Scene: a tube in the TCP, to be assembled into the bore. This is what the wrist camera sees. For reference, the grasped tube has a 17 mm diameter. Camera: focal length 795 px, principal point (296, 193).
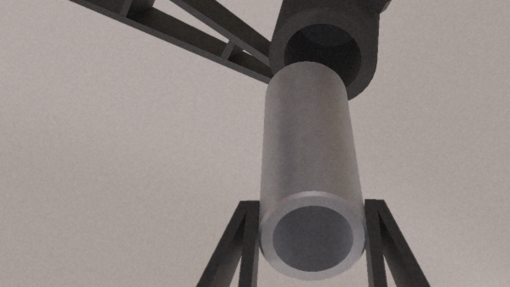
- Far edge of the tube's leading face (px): (300, 135)
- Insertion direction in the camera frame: [0.11, -0.60, 0.79]
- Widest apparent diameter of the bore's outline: 78 px
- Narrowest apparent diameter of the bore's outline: 69 px
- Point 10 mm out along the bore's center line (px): (318, 81)

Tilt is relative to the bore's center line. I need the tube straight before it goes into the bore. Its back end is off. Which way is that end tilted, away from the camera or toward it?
Toward the camera.

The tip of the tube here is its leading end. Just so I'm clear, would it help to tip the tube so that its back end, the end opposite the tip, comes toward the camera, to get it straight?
No
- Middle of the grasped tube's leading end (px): (306, 99)

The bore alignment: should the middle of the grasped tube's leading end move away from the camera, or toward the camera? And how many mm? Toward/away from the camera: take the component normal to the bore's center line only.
Away, 0.3 mm

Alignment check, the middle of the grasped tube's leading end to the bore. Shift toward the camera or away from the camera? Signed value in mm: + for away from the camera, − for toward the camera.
0.3
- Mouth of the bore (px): (322, 59)
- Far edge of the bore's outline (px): (316, 92)
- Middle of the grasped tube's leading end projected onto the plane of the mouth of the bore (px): (314, 57)
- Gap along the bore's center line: 19.0 mm
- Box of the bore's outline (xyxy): [284, 23, 361, 93]
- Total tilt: 8 degrees
